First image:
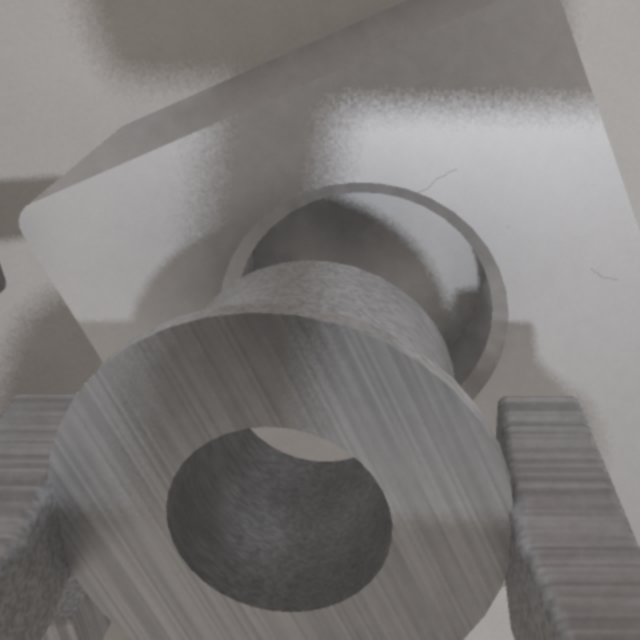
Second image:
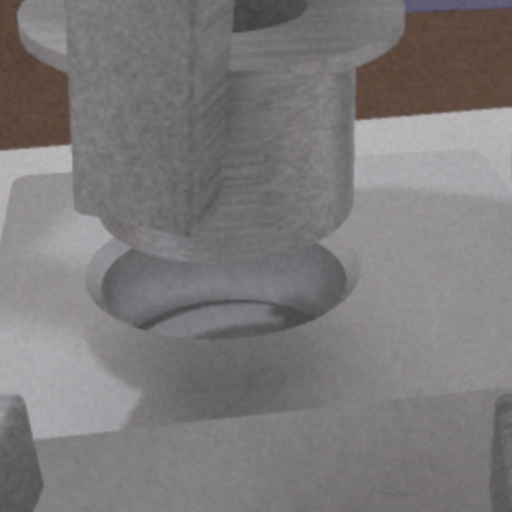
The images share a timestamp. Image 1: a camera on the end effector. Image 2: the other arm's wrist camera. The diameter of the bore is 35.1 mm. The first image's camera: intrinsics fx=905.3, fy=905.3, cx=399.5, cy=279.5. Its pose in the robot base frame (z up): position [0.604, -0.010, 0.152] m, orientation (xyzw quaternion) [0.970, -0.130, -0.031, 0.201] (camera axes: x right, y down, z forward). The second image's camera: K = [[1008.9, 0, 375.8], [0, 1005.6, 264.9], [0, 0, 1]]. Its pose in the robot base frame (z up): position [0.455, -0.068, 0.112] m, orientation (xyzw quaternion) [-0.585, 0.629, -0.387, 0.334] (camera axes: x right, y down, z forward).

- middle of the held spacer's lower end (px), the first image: (318,386)
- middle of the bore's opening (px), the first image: (364,320)
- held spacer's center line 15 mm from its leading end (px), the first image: (298,456)
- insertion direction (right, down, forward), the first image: [0.01, -0.40, 0.92]
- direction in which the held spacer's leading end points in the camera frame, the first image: [0.06, -0.40, 0.91]
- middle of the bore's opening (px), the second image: (225,266)
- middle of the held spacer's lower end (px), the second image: (227,197)
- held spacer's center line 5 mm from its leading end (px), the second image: (225,163)
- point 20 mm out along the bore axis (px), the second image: (219,136)
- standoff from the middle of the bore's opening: 13.4 mm
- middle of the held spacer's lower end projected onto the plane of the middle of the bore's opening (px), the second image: (231,284)
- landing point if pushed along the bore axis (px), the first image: (327,336)
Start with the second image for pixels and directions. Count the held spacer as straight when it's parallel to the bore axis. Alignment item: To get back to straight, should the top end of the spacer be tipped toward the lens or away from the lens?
The top end should be tipped 3° away from the lens.
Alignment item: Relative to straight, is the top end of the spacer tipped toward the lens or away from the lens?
The top end is tipped 3° toward the lens.
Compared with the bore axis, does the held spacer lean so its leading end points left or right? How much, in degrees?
1° right
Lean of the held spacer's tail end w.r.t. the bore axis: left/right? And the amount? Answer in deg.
1° left
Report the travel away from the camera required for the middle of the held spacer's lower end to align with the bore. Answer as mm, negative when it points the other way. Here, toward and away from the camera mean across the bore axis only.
5.6
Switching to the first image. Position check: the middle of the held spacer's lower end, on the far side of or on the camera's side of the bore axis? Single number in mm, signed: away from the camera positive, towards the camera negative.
3.2
